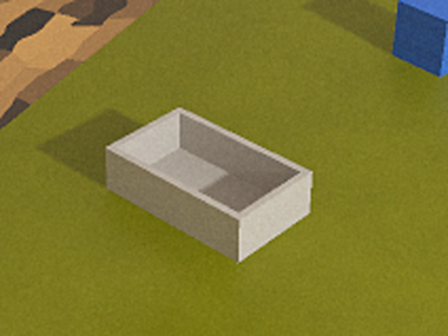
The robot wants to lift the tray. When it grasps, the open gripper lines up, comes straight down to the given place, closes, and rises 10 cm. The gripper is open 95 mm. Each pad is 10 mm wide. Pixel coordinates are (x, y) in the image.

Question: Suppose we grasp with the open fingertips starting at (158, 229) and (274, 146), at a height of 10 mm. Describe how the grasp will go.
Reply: It's held firmly, and lifts cleanly.
